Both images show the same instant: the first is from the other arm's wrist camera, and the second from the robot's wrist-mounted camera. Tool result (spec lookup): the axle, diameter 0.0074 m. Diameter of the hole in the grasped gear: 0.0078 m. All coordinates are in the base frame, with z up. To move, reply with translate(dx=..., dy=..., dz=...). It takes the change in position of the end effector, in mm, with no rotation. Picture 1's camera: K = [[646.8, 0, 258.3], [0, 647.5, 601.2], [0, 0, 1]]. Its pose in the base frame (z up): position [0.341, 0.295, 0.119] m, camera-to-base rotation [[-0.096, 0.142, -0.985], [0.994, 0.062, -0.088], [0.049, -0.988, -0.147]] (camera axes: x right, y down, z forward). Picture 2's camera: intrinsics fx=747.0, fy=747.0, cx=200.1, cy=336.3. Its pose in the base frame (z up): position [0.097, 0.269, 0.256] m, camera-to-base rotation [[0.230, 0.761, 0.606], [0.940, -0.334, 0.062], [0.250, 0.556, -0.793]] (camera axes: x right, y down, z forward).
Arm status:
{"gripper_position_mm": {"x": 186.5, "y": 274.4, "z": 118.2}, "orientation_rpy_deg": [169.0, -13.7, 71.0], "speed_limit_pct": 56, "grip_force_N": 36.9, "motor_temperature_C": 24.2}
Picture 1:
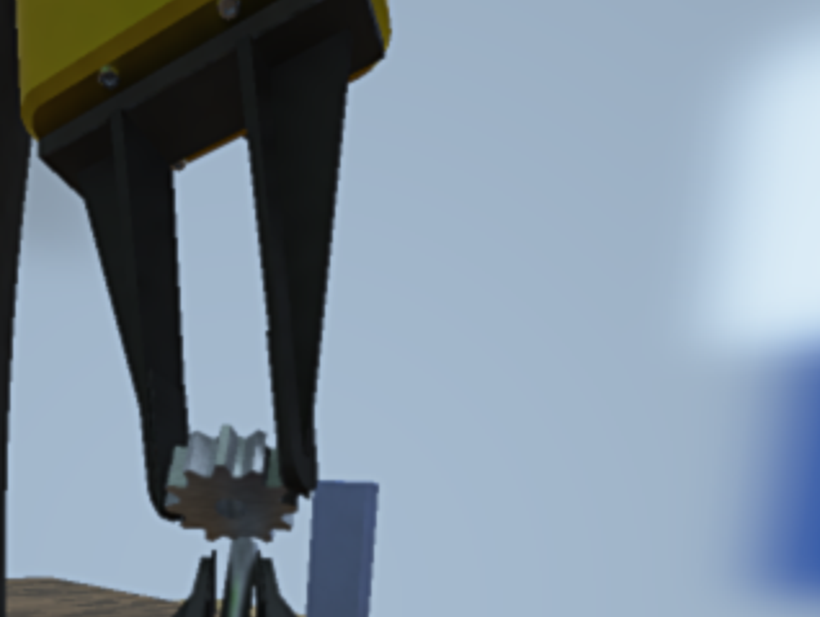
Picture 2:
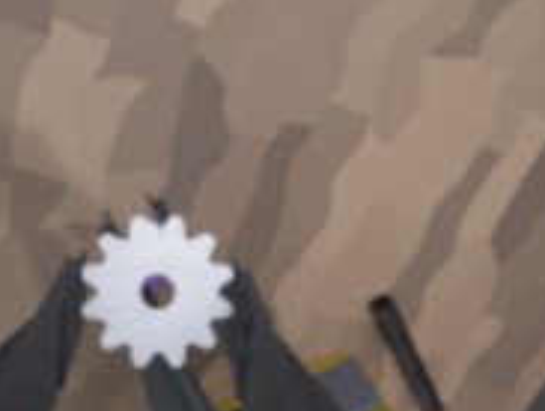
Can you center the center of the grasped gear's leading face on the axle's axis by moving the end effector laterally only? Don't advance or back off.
translate(dx=-10.7, dy=2.4, dz=-8.0)
